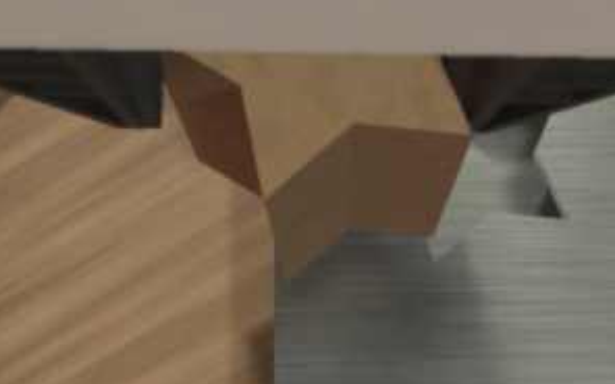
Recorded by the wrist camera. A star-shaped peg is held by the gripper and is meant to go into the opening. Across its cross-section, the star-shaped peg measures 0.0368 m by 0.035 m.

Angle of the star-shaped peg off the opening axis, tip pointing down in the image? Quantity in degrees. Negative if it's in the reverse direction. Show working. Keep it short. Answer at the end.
Tip at (327, 161)
50 mm back along its center line: (325, 71)
If it were straight, that would be at (336, 72)
The difference has a component of 0.6 px up in the image
At about 8.38 px/mm, that's 0.6 / 8.38 = 0.1 mm
Its top leans asin(0.1 / 50) = 0° that way
Answer: 0
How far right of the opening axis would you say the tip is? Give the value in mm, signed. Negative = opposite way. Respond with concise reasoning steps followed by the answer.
Tip at (327, 161), opening at (469, 149)
Gap along the axis ≈ 21.9 mm
Pushed straight in, it lands at (325, 189)
Its miss has a component of 144.3 px left
Scale that way ≈ 6.09 px/mm
Offset = 144.3 / 6.09 = 23.7 mm
Answer: -23.7
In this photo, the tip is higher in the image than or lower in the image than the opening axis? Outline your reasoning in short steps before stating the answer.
Tip at (327, 161), opening at (469, 149)
Gap along the axis ≈ 21.9 mm
Pushed straight in, it lands at (325, 189)
Its miss has a component of 40.4 px down in the image
Scale that way ≈ 5.98 px/mm
Offset = 40.4 / 5.98 = 6.8 mm
Answer: lower
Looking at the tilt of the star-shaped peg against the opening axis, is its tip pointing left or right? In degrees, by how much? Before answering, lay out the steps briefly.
Tip at (327, 161)
50 mm back along its center line: (325, 71)
If it were straight, that would be at (336, 72)
The difference has a component of 11.2 px left
At about 8.61 px/mm, that's 11.2 / 8.61 = 1.3 mm
Its top leans asin(1.3 / 50) = 1° that way, so its tip points right
Answer: 1° right
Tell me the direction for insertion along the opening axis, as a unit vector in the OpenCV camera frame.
[-0.01, 0.12, 0.99]
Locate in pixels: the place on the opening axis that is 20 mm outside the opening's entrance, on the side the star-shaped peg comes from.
(484, 121)
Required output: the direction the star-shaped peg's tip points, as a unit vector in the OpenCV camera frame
[0.01, 0.13, 0.99]
